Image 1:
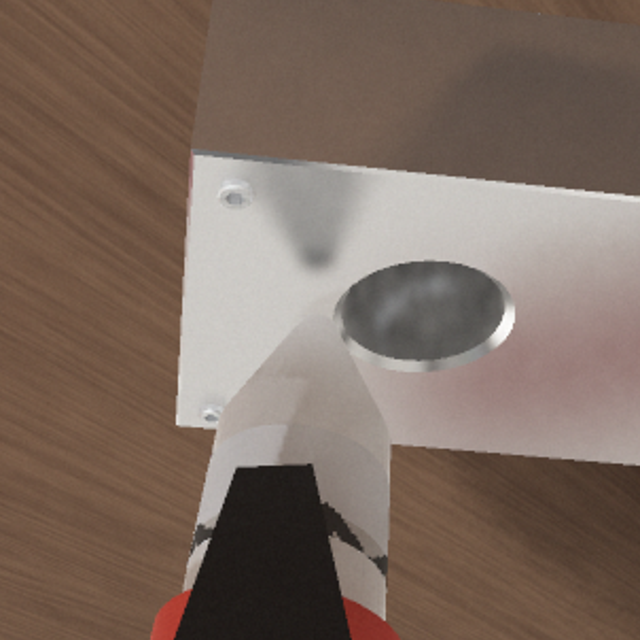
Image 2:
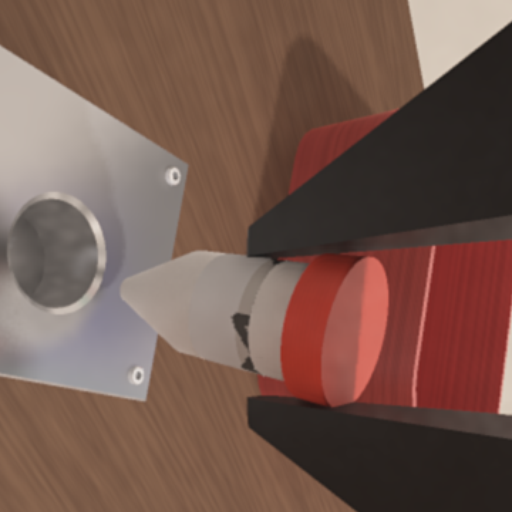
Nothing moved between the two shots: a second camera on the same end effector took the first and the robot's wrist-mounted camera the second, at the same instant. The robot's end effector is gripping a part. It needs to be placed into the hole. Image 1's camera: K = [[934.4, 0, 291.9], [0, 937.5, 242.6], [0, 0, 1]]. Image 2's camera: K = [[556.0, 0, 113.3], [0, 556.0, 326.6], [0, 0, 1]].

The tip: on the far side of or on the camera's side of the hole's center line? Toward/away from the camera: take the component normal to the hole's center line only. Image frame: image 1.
camera's side

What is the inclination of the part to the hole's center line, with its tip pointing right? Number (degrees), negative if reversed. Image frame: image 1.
4

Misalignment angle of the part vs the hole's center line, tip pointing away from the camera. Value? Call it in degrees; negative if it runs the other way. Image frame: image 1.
8
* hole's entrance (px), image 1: (423, 320)
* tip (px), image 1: (317, 327)
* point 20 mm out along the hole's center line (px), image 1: (434, 453)
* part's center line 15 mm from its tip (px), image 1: (305, 421)
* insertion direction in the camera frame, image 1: [0.03, -0.74, 0.67]
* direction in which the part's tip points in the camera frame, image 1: [0.11, -0.64, 0.76]
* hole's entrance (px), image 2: (60, 253)
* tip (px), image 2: (128, 289)
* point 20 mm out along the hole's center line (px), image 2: (128, 247)
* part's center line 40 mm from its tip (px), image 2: (307, 324)
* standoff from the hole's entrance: 5.6 mm
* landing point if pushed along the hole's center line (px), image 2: (110, 289)
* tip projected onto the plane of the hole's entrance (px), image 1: (317, 293)
